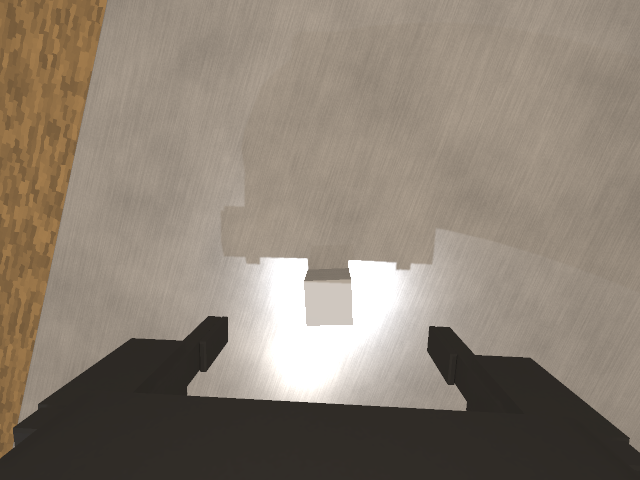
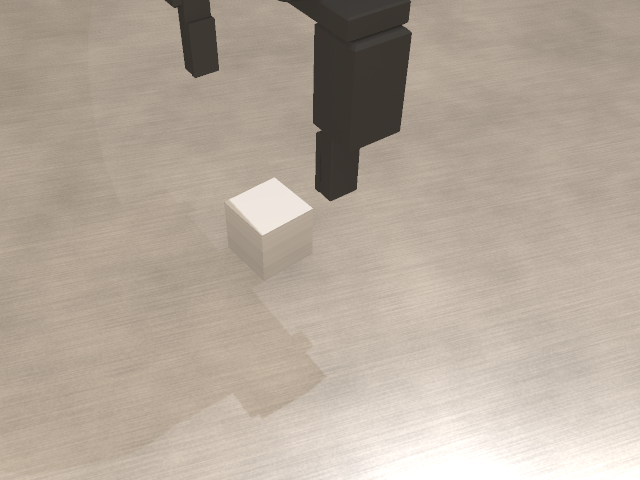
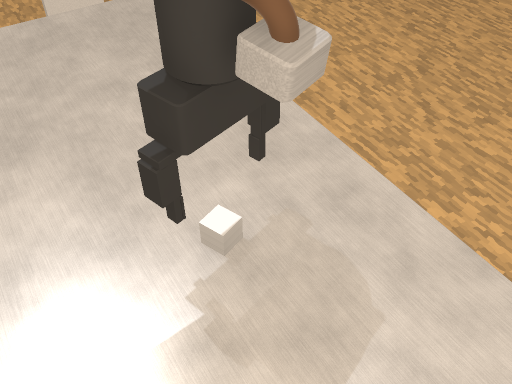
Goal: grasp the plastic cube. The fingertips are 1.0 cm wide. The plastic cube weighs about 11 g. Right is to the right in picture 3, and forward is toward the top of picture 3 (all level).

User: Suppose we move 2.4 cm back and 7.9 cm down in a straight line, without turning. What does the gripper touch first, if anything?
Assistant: The table
